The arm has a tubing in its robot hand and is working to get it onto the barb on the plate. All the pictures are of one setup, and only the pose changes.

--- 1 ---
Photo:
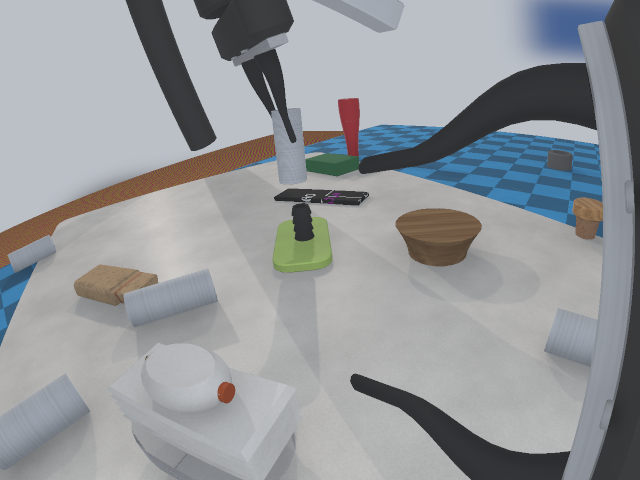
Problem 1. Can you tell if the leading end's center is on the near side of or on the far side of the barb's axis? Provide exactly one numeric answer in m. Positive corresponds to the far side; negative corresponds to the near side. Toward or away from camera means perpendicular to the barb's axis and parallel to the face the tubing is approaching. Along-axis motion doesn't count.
0.0143

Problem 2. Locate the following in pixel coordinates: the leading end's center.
(293, 180)

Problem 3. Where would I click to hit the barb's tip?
(300, 205)

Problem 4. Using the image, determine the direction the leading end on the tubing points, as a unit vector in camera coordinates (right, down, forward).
[0.09, 0.91, 0.41]

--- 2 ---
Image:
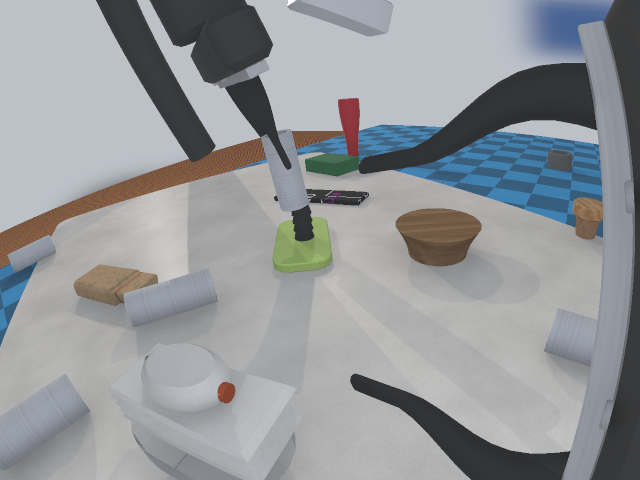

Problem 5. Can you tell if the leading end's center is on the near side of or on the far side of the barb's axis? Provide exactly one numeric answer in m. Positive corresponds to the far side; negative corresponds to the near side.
-0.0010

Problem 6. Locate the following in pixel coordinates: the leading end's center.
(294, 205)

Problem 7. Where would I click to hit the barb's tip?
(300, 205)

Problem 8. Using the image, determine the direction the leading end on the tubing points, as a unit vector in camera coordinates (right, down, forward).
[0.21, 0.85, 0.48]

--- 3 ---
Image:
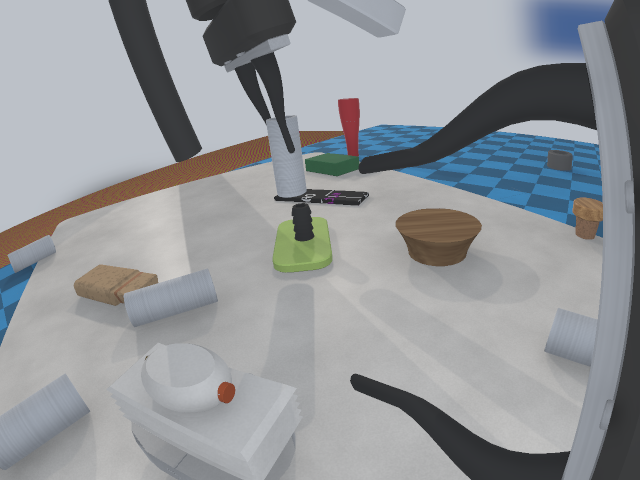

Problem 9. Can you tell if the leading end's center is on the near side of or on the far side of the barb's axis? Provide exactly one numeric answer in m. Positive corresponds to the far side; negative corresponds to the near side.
-0.0009

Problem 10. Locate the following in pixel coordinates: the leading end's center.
(292, 192)

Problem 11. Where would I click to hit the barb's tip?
(300, 205)

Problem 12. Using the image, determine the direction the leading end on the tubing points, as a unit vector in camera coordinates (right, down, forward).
[0.11, 0.89, 0.45]

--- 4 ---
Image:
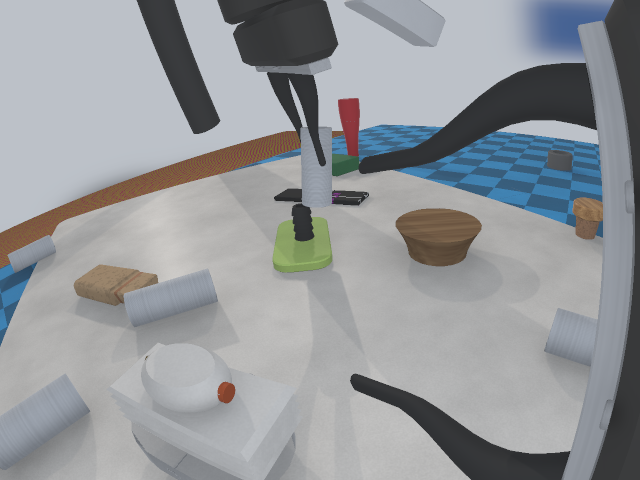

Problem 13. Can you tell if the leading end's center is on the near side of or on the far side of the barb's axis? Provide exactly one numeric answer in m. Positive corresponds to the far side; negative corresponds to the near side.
-0.0045

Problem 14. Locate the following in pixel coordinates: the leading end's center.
(316, 203)

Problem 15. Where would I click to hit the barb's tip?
(300, 205)

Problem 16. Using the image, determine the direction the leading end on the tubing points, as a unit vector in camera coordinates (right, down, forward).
[0.01, 0.92, 0.39]

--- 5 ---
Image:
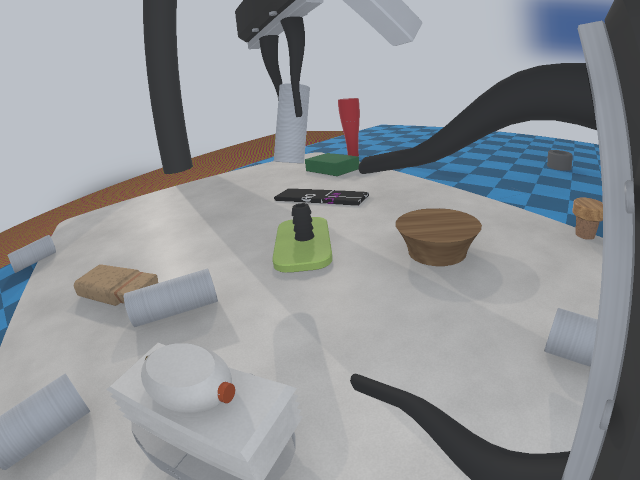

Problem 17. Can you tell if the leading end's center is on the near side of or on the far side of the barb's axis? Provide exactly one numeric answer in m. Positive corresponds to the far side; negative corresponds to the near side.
-0.0016

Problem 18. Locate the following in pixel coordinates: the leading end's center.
(288, 162)

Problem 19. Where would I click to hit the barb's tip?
(300, 205)

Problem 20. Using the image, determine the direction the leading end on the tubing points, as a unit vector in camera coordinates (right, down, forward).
[-0.08, 0.98, 0.21]

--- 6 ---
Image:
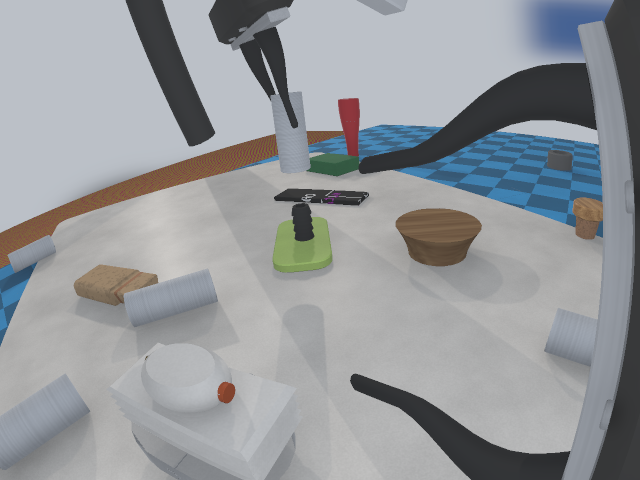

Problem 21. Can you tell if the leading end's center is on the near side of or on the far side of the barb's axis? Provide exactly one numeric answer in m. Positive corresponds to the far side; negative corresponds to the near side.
0.0000

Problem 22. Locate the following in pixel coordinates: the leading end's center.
(295, 169)

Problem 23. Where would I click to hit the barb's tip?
(300, 205)

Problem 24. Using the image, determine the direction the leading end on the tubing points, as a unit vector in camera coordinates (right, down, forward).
[0.11, 0.90, 0.43]

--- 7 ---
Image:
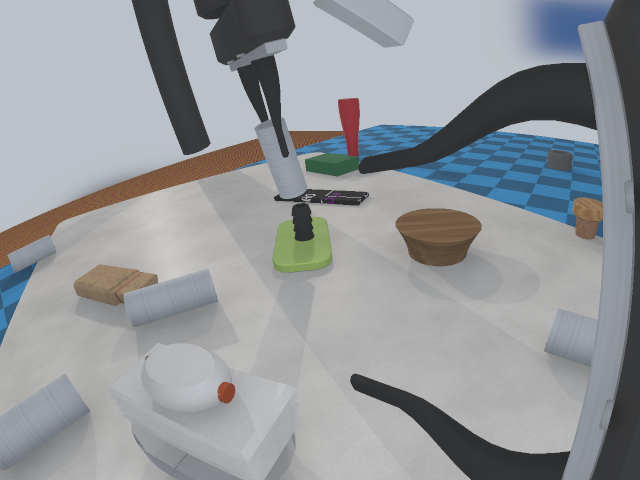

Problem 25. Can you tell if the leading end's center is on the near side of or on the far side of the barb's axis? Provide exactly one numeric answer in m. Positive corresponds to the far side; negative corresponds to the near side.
0.0039

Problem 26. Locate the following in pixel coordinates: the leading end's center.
(293, 191)

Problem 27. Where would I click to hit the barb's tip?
(300, 205)

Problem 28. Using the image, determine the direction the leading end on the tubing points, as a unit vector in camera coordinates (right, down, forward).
[0.28, 0.78, 0.57]

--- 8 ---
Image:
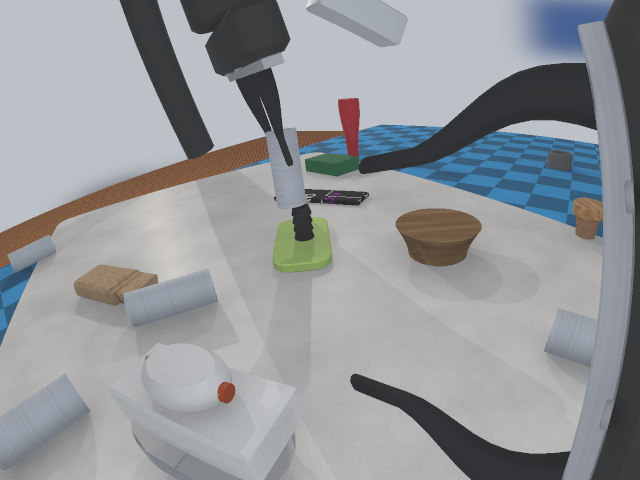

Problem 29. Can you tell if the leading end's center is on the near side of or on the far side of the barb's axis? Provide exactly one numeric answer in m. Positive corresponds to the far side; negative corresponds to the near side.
-0.0018

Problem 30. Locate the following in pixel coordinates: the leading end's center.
(291, 204)

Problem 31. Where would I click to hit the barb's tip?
(300, 205)

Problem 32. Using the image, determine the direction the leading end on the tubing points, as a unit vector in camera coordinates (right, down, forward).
[0.13, 0.92, 0.37]
